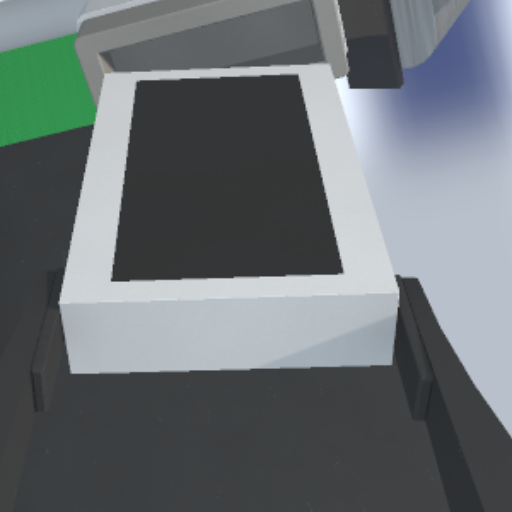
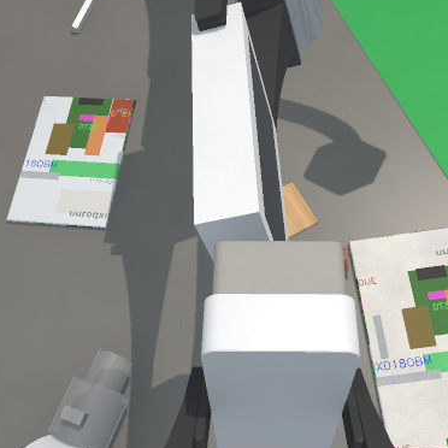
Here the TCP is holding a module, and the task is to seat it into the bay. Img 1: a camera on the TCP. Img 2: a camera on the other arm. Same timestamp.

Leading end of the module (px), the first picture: (217, 97)
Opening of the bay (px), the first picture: (211, 58)
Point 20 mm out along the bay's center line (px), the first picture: (211, 88)
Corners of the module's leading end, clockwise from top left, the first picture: (104, 73), (329, 63), (327, 121), (111, 130)
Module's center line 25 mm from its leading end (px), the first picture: (220, 149)
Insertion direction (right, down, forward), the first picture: [0.03, -0.47, 0.88]
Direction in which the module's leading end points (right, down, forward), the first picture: [0.01, -0.53, 0.85]
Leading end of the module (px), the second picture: (252, 277)
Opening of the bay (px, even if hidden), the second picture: (275, 314)
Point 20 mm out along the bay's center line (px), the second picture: (274, 253)
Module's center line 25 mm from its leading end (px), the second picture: (247, 207)
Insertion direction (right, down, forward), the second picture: [-0.02, 0.84, -0.55]
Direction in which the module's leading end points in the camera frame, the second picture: [0.06, 0.83, -0.55]
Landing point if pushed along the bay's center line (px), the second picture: (251, 314)
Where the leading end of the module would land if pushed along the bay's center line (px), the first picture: (217, 79)
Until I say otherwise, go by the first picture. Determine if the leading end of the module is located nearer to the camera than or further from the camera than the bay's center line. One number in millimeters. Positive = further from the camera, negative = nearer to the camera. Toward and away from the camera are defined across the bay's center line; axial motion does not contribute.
6.0
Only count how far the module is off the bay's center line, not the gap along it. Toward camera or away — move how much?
6.0 mm toward the camera.
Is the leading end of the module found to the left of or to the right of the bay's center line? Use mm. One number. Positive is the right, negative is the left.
1.5
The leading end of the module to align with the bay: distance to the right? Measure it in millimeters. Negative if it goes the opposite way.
-1.5
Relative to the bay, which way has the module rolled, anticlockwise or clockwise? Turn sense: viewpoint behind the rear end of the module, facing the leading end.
Clockwise
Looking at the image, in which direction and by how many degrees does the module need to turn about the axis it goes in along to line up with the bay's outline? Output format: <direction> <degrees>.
counterclockwise 13
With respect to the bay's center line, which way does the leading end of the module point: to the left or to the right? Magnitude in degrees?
1 deg left
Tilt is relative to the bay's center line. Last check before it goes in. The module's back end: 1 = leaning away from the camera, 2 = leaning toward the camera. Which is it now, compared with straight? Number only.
1
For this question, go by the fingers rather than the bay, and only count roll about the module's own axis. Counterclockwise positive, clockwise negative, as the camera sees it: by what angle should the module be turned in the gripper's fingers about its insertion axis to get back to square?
-3°
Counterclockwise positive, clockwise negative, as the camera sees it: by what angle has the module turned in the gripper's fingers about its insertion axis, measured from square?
3°
